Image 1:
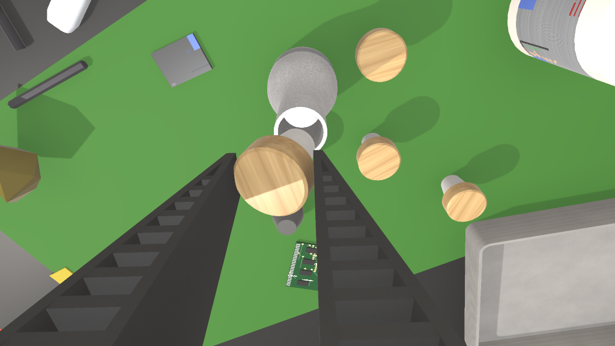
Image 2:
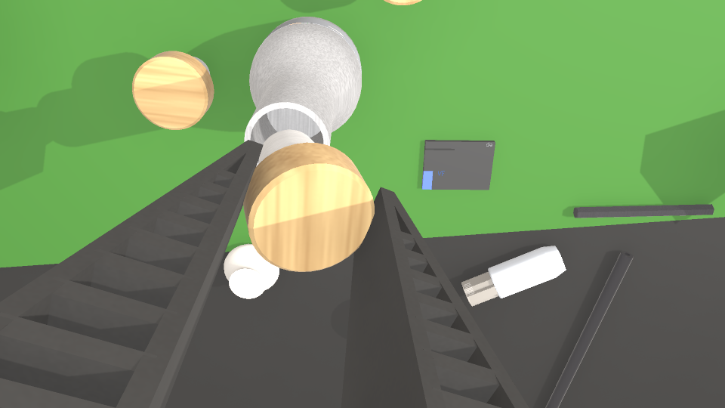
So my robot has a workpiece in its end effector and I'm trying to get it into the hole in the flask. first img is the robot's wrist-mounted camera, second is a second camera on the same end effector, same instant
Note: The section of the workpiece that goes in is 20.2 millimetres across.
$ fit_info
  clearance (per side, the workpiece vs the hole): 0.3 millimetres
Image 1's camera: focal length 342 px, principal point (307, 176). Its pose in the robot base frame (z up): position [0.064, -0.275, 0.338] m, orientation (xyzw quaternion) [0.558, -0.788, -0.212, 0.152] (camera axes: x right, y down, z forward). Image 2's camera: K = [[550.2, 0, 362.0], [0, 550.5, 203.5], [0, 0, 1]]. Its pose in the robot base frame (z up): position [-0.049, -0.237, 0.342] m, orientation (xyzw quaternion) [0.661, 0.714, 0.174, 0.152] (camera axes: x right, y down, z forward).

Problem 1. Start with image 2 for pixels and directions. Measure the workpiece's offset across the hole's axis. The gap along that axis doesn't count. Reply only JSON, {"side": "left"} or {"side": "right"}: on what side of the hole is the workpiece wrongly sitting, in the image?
{"side": "right"}

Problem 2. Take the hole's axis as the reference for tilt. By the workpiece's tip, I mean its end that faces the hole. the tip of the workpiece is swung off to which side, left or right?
left

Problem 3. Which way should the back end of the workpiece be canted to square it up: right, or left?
It should be canted left.

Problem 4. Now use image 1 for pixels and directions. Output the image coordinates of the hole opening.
(300, 132)

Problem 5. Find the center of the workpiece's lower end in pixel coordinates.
(297, 145)

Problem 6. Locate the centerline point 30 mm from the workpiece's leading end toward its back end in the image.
(271, 181)

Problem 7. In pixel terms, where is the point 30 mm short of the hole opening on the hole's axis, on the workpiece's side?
(299, 164)

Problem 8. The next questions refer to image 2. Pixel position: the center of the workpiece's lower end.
(288, 156)

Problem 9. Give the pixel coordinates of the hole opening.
(287, 143)

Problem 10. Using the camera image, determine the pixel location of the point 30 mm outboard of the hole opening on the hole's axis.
(273, 188)

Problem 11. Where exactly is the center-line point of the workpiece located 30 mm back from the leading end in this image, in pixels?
(311, 216)

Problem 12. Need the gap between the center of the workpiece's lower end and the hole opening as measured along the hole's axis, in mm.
10.9 mm

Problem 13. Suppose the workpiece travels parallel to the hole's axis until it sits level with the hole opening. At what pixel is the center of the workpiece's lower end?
(292, 141)

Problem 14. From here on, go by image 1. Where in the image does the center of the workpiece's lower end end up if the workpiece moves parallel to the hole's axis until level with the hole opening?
(298, 135)

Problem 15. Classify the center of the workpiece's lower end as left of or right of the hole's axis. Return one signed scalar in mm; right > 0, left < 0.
-1.0

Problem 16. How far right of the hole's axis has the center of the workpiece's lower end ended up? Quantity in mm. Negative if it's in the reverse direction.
-1.0

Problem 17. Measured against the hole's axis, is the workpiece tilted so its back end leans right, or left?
Left

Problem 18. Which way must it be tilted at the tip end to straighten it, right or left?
left
